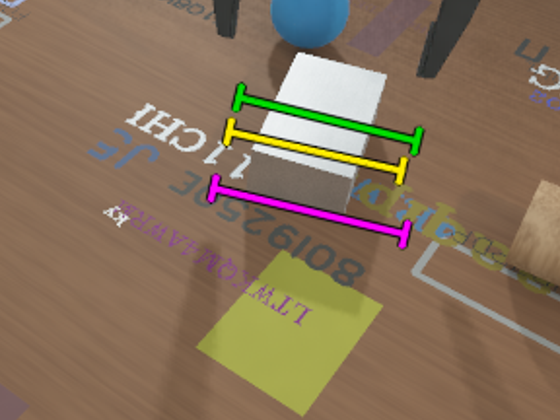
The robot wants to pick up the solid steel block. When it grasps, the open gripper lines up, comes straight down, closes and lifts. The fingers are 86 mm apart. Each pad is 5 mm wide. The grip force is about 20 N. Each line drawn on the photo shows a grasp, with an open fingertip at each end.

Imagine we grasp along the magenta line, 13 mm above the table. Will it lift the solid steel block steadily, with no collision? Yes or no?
No
